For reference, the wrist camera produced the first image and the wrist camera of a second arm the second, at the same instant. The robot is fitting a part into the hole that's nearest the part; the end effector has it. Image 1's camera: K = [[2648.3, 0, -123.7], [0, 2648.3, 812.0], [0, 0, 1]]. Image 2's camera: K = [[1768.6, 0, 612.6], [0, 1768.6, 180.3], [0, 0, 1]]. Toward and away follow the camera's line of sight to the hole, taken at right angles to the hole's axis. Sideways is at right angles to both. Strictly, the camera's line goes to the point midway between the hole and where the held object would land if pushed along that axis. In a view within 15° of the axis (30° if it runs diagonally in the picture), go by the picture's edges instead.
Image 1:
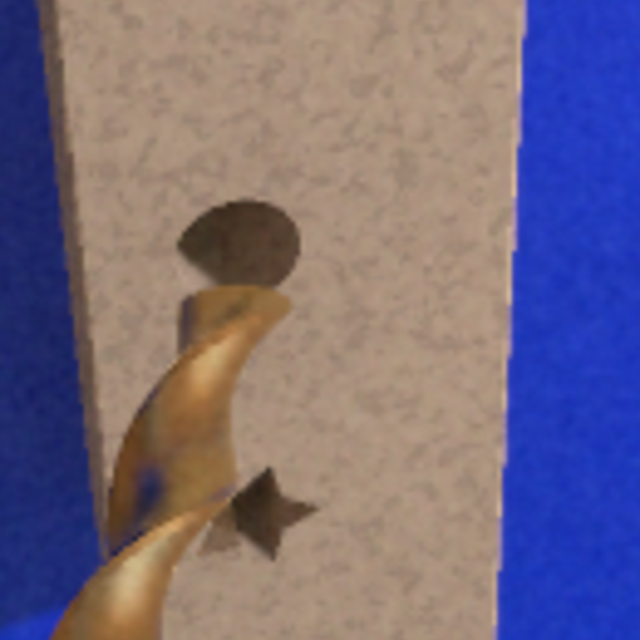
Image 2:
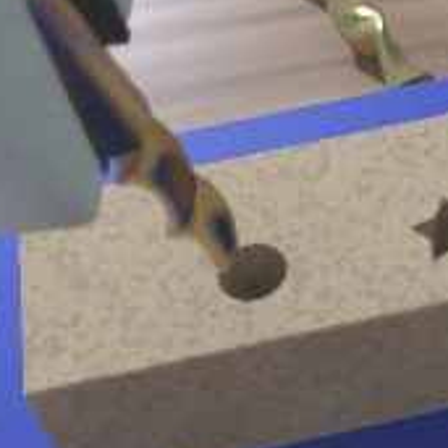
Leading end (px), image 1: [235, 307]
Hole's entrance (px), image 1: [237, 252]
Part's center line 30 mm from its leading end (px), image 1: [126, 621]
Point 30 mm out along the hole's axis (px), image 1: [312, 562]
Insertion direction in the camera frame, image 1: [-0.06, -0.75, 0.66]
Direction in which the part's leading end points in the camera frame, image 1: [0.29, -0.72, 0.63]
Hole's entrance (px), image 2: [252, 272]
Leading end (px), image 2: [217, 243]
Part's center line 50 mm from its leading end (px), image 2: [85, 91]
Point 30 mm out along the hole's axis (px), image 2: [194, 110]
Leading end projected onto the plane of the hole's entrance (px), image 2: [233, 285]
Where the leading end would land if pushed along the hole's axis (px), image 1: [216, 226]
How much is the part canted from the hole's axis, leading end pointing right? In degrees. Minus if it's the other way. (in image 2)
7
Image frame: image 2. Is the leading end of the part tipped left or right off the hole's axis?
Right
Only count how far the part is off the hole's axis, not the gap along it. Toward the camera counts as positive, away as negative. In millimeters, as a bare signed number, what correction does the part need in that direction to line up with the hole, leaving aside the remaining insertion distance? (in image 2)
-1
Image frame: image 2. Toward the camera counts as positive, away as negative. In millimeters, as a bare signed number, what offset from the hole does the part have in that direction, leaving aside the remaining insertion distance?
1
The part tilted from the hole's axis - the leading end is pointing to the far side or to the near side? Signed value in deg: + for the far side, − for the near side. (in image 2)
19
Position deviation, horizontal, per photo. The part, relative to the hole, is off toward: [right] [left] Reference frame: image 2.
Left
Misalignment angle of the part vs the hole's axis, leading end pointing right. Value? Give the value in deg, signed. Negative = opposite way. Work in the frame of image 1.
19
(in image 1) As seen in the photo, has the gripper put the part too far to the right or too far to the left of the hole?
It has put it too far to the left.
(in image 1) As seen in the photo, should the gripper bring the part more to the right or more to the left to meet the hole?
It should bring it more to the right.
